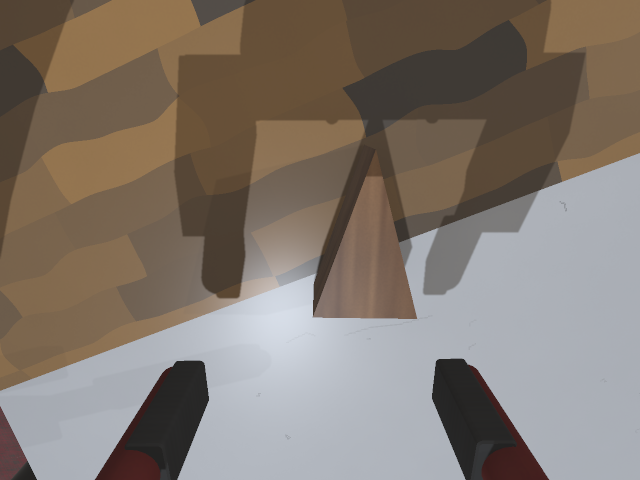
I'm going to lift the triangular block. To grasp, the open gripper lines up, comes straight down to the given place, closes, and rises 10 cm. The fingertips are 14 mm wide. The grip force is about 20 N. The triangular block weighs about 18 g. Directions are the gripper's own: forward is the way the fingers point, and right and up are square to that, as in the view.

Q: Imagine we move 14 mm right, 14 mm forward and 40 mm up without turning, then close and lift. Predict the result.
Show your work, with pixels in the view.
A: Open fingertips: (247, 256) and (471, 255)
Their height above the table: 23 mm
Way in: clear.
The fingers overlap it by 5 mm from their tips.
Width at the pads: 27 mm
Once gripped, the pads press on it about 20° from head-on.
Weight: about 18 g
Center of mass: (363, 253), 2 mm horizontally from the middle of where it's gripped
The pads can hold that.
Answer: It's held firmly, and lifts cleanly.

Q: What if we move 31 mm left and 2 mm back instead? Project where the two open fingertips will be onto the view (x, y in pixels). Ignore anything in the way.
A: (114, 386) and (344, 384)

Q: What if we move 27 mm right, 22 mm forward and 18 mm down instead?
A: (290, 380) and (476, 379)

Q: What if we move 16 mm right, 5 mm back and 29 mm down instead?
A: (256, 456) and (474, 455)
